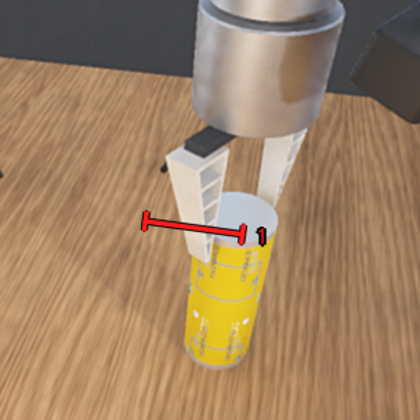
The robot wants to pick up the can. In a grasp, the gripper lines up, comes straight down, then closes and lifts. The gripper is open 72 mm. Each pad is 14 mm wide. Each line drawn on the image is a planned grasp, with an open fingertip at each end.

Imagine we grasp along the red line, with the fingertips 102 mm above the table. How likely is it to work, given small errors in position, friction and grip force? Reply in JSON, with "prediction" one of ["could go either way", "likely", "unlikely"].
{"prediction": "unlikely"}
